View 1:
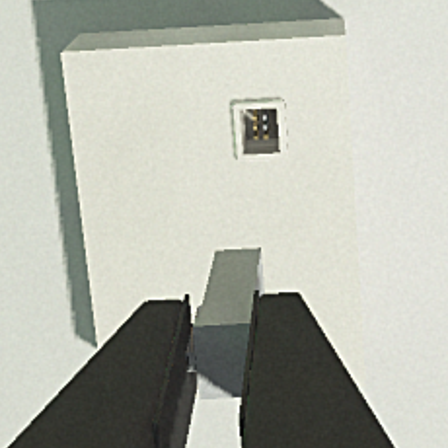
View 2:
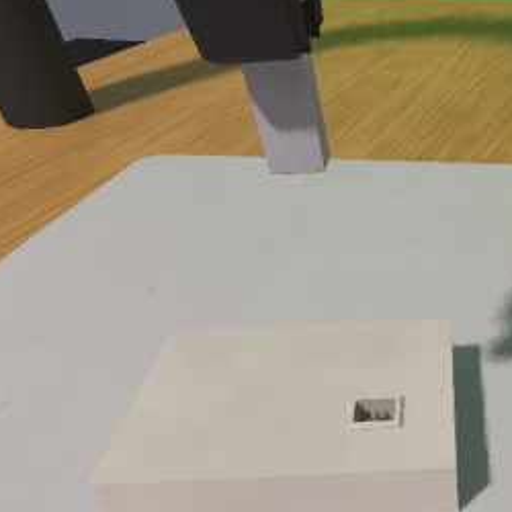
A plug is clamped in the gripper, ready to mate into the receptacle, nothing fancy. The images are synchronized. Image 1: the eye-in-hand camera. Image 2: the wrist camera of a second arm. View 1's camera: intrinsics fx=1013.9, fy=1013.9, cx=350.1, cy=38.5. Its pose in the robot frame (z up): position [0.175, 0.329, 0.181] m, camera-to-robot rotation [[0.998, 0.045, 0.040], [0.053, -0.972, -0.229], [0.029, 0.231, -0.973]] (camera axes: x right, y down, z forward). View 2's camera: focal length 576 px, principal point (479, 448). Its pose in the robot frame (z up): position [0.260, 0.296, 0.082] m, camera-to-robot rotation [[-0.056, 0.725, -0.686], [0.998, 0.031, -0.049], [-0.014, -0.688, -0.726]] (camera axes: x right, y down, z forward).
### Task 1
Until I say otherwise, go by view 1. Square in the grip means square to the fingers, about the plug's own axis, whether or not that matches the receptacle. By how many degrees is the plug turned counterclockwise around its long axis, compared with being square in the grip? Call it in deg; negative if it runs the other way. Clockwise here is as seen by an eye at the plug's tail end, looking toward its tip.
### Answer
0.0

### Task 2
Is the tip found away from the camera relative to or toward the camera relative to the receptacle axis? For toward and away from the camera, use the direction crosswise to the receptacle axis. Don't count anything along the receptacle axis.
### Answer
Away

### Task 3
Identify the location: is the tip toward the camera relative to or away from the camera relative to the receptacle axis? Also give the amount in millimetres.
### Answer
3.8 mm away

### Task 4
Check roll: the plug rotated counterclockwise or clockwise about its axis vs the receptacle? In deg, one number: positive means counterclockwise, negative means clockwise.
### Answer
-0.2

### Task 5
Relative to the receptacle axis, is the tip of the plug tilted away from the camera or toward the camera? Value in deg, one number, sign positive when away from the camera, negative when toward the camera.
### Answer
-0.3

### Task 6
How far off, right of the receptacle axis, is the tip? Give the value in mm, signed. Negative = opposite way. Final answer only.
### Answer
1.0

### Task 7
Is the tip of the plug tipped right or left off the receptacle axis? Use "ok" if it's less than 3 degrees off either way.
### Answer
ok
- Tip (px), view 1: (240, 275)
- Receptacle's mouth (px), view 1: (259, 131)
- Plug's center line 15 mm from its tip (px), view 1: (230, 329)
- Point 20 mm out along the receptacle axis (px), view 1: (253, 168)
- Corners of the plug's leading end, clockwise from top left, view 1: (215, 249), (261, 246), (265, 300), (220, 303)
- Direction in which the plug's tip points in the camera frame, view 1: [-0.02, -0.23, 0.97]
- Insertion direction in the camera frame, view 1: [-0.03, -0.23, 0.97]
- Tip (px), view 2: (301, 166)
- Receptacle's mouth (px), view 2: (374, 409)
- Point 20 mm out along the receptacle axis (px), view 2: (360, 336)
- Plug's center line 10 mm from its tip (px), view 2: (285, 94)
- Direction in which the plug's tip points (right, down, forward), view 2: [0.02, 0.69, 0.72]
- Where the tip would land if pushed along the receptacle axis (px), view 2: (357, 410)
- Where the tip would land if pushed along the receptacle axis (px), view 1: (261, 150)
